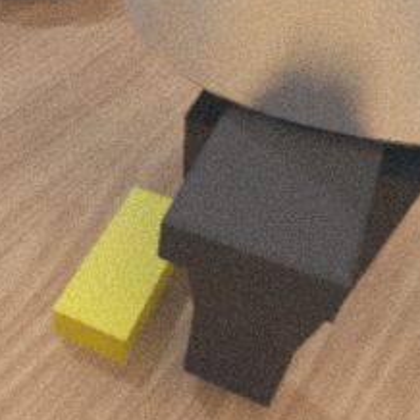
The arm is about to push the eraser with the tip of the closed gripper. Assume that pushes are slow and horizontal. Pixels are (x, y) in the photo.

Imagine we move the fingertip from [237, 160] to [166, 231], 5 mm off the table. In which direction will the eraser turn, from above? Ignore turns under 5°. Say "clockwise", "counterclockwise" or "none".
none
